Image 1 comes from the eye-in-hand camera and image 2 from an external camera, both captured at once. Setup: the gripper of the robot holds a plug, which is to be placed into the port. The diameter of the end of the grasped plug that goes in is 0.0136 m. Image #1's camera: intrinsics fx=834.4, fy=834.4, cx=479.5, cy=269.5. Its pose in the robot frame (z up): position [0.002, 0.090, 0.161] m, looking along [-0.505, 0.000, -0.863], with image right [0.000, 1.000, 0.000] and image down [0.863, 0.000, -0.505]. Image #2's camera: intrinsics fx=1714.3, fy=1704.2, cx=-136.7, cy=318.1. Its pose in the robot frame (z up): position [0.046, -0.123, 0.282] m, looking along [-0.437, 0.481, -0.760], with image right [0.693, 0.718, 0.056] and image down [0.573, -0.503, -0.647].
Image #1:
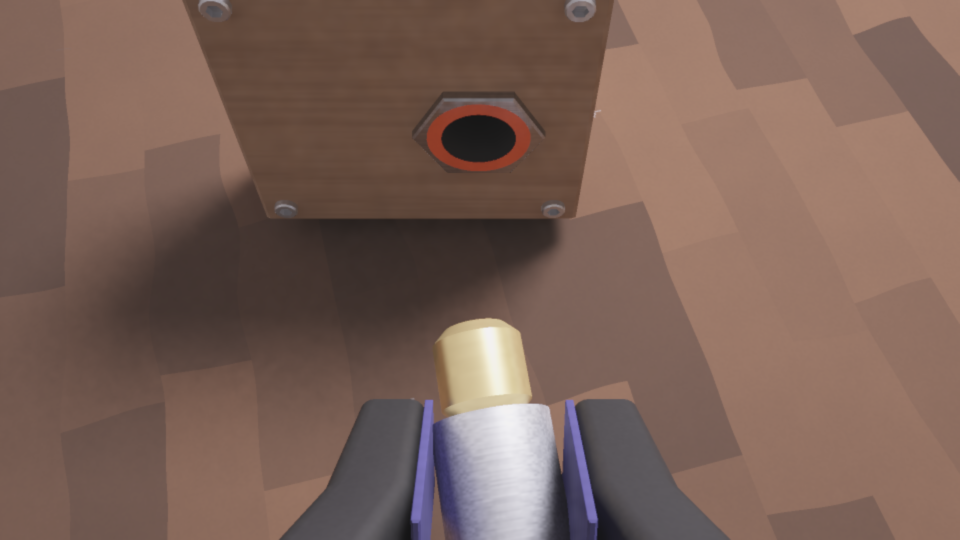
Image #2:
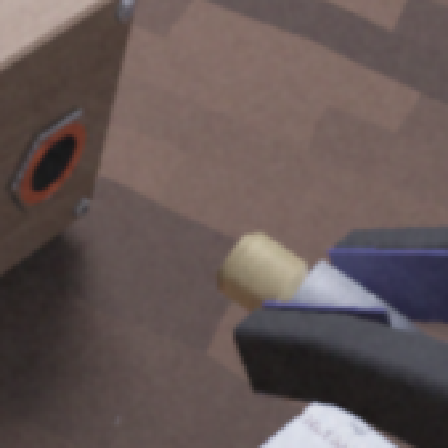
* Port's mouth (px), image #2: [53, 163]
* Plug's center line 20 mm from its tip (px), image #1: [496, 459]
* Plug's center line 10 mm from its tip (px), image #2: [274, 286]
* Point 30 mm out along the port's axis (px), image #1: [478, 277]
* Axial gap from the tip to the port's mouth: 44.3 mm
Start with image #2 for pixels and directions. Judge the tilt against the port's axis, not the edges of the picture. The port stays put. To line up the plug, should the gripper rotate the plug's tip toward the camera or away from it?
Rotate the tip 14° away from the camera.
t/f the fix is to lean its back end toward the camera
true
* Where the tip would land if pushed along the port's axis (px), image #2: [57, 133]
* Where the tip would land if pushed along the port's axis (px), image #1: [475, 107]
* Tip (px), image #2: [231, 255]
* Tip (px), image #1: [474, 328]
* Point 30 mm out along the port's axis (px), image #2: [166, 244]
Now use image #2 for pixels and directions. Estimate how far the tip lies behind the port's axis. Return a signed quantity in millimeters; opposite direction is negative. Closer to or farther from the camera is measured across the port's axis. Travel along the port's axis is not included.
-7.1
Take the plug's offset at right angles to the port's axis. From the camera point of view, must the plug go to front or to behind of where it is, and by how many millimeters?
To behind, 7.1 mm
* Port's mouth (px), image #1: [478, 139]
